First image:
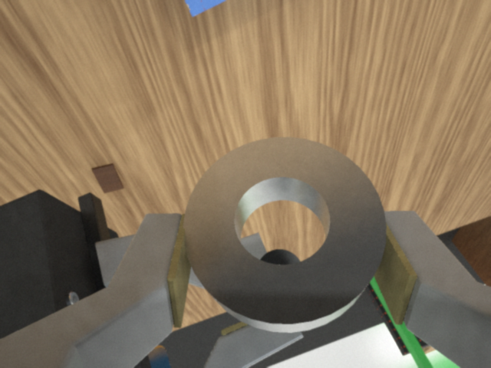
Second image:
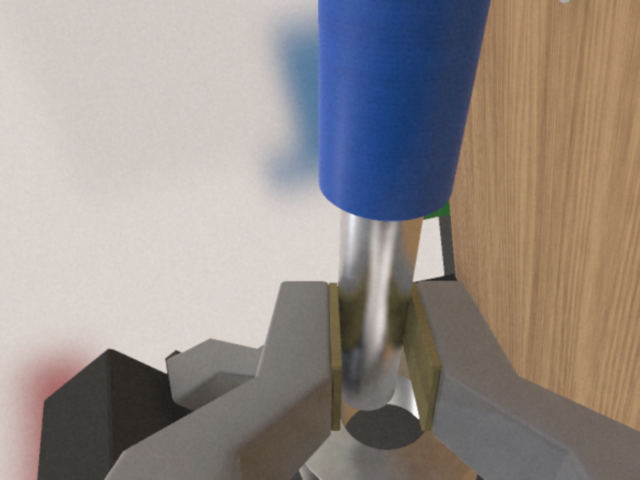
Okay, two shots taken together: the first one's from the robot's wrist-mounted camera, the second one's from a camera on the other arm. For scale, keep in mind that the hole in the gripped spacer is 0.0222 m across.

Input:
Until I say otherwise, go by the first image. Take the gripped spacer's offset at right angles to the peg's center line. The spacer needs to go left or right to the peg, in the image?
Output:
Right

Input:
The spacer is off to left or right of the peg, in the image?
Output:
Left

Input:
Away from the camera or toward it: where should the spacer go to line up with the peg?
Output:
Toward it

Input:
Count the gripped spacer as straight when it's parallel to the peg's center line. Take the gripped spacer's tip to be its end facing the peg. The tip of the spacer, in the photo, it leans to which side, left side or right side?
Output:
right

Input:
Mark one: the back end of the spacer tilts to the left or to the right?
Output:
left

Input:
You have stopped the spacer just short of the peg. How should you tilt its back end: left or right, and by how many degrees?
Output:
Right, 7°
